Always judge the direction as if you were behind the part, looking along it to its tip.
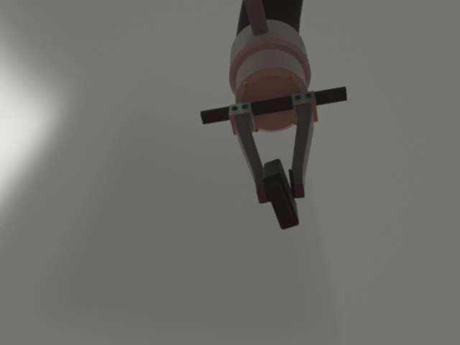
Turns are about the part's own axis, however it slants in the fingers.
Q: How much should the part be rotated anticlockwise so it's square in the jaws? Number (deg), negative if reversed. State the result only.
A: 11

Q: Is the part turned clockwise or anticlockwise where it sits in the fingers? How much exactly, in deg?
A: Clockwise, 11°
